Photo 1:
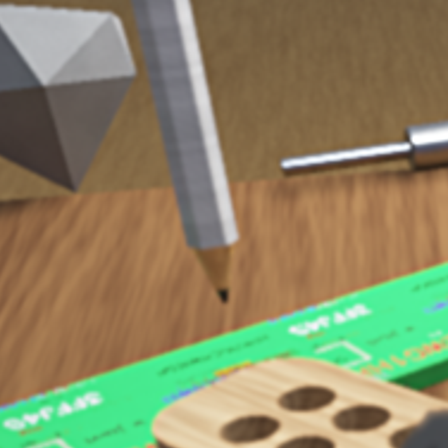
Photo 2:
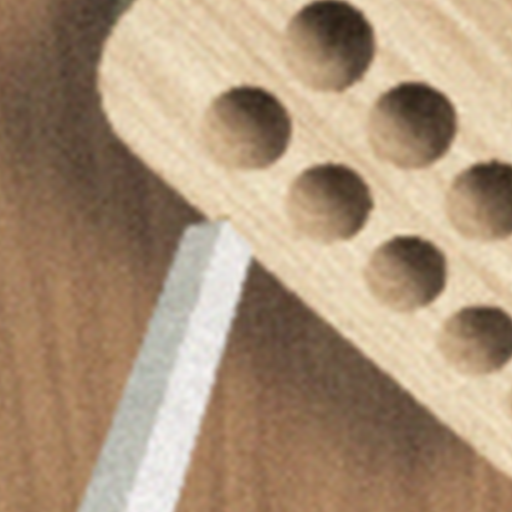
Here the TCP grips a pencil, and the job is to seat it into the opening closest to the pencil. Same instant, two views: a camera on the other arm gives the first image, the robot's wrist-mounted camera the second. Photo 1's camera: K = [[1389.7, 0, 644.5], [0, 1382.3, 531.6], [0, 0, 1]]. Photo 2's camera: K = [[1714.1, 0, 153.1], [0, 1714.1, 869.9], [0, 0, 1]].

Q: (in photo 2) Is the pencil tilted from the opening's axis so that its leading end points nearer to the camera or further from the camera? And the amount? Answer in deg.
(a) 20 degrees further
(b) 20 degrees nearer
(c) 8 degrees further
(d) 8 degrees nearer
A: c
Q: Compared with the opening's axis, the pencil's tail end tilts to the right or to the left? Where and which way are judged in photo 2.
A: left
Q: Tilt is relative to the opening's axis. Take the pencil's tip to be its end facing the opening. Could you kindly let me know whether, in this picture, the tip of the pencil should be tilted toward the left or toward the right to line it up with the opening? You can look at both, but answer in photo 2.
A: The tip should be tilted toward the left.
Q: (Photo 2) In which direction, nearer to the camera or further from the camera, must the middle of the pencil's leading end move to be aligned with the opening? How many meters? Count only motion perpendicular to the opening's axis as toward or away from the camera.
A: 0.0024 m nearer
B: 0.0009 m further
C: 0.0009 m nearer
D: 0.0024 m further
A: D
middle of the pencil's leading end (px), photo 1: (225, 302)
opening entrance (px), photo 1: (249, 429)
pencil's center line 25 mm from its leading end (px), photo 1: (195, 165)
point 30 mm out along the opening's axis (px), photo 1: (220, 284)
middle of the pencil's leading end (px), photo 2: (226, 218)
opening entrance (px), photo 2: (246, 129)
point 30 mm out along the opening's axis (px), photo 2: (226, 258)
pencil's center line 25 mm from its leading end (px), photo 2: (196, 308)
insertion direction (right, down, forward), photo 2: [0.12, -0.78, 0.62]
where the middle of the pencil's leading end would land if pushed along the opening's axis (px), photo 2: (244, 111)
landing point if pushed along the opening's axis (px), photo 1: (249, 423)
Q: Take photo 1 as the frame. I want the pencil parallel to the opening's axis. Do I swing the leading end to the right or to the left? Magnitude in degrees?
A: 1 degree left
